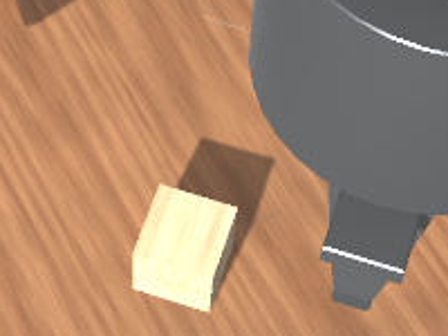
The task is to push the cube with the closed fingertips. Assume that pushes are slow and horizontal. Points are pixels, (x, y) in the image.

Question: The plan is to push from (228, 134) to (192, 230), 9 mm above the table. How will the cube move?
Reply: It slides along with almost no turn.
